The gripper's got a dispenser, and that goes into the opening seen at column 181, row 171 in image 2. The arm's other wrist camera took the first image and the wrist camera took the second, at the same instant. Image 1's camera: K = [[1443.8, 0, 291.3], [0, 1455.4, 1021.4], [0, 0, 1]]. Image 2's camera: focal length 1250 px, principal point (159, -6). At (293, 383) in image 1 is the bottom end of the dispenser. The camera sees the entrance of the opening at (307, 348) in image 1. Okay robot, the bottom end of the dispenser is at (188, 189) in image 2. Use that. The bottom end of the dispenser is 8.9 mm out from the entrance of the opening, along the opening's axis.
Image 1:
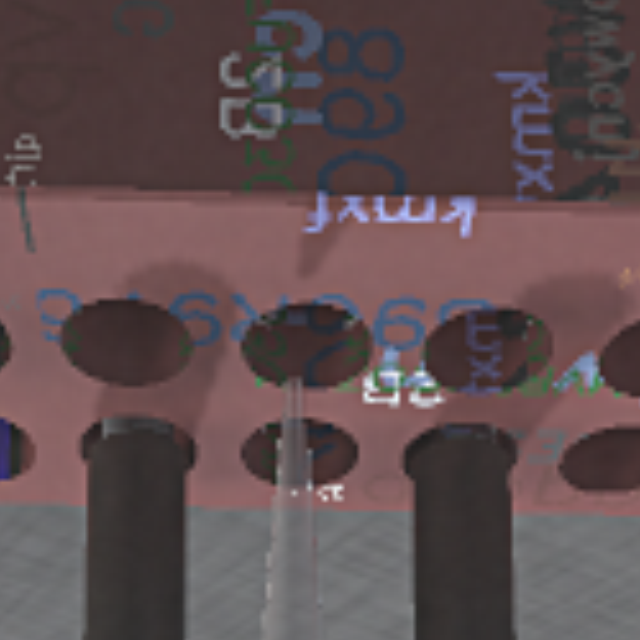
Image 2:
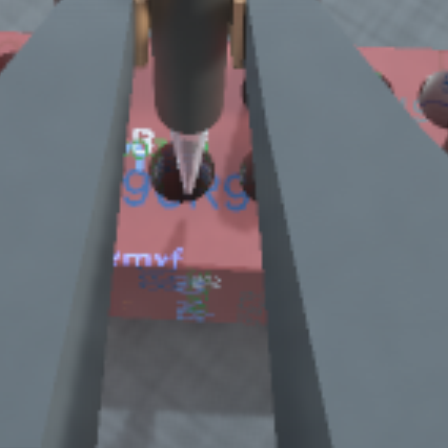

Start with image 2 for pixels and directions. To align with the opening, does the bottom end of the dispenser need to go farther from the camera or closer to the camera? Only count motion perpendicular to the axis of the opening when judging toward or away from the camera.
farther
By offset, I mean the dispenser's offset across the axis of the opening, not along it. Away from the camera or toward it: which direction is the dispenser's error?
Toward the camera.
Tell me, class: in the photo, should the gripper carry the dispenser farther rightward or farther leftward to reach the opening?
It should carry it farther leftward.
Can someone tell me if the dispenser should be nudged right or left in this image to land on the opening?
It should be nudged left.
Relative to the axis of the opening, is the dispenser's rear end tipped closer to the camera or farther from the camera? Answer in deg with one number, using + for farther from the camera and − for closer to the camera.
0
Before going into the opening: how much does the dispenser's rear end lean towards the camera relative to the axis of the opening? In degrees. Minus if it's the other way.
0
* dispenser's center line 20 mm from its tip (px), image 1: (293, 573)
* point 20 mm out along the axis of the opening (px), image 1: (308, 526)
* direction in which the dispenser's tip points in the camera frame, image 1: [0.00, -0.98, 0.20]
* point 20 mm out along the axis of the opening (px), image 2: (181, 135)
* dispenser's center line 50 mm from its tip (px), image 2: (189, 87)
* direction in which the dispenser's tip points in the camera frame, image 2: [0.02, 0.47, 0.88]
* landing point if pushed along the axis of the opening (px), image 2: (188, 203)
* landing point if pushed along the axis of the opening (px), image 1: (293, 301)
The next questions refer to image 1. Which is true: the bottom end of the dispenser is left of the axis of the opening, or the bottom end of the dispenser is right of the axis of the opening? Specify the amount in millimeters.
left, 1.4 mm
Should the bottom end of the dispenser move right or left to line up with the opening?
right
